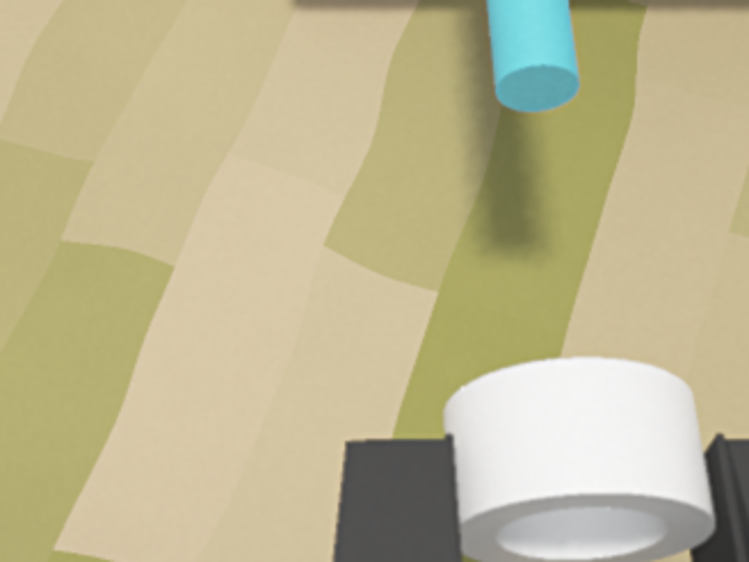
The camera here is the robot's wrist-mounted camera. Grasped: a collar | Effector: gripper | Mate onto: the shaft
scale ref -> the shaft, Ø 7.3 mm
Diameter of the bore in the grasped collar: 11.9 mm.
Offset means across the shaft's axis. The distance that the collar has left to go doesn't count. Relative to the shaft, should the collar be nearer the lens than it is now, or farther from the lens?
Farther

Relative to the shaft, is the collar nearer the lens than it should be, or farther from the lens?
Nearer

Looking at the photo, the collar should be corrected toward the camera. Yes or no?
No
